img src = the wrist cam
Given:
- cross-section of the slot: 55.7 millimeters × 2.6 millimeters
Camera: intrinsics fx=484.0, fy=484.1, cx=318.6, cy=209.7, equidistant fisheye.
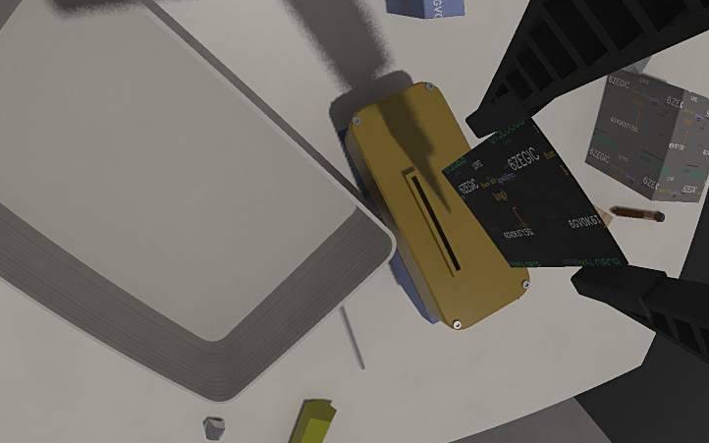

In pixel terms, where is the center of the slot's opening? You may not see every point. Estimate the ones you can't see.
(436, 223)
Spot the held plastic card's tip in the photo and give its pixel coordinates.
(477, 219)
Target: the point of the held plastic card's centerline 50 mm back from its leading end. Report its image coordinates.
(526, 205)
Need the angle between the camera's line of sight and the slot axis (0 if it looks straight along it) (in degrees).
15°
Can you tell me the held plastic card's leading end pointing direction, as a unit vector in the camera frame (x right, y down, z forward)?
[-0.03, 0.12, 0.99]
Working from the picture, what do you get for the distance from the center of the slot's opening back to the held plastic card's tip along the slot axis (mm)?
44.7 mm
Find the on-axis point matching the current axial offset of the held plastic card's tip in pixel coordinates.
(462, 221)
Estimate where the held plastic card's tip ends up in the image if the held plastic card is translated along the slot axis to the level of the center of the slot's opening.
(449, 221)
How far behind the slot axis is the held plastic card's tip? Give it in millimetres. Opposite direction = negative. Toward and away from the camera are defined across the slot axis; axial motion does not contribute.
7.2
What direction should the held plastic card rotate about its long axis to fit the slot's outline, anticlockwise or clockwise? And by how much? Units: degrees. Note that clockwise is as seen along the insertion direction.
clockwise, 10°
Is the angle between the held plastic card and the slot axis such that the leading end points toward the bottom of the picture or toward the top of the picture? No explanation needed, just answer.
down
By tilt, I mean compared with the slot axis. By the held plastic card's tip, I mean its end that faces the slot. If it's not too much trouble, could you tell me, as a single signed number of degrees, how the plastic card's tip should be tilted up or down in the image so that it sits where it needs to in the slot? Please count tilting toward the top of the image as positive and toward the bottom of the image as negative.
+4°
